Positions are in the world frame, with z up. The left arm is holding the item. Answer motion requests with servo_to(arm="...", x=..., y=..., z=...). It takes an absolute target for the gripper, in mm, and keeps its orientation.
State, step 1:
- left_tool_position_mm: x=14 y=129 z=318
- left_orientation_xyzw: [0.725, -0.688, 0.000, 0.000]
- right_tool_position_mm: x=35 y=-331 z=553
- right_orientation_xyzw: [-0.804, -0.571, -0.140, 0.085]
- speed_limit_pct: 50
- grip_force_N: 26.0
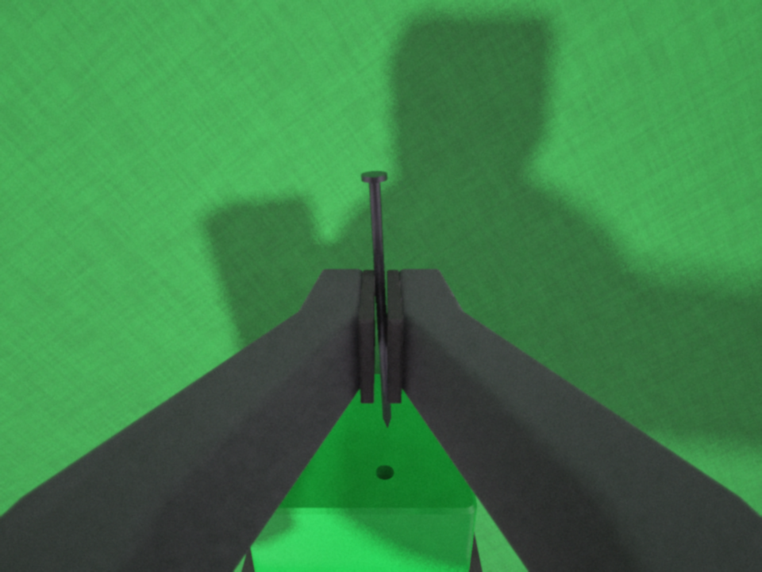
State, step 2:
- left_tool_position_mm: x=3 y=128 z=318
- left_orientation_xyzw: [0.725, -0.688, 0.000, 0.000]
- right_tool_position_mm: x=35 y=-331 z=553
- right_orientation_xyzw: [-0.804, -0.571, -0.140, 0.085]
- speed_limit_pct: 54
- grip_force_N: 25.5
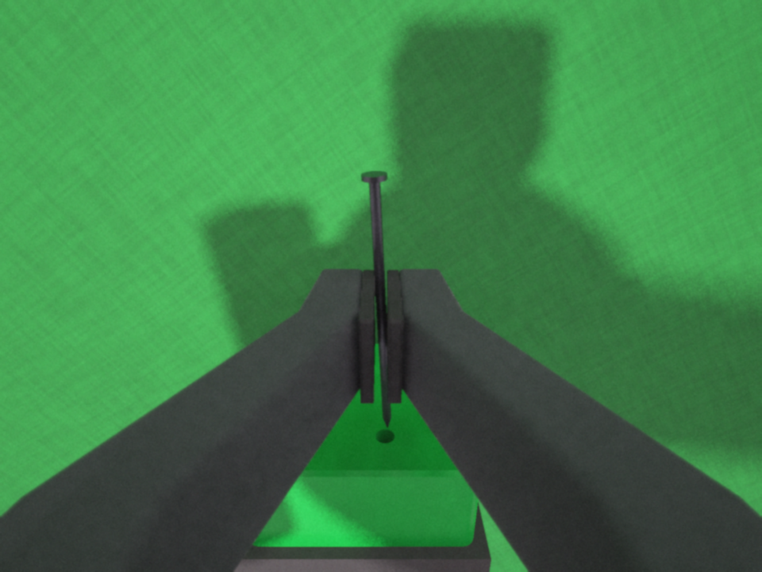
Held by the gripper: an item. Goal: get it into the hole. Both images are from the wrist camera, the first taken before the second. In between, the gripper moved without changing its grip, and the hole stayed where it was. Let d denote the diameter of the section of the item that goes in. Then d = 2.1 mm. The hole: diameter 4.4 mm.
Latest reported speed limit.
54%

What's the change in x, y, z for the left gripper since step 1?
x=-11 y=-1 z=0
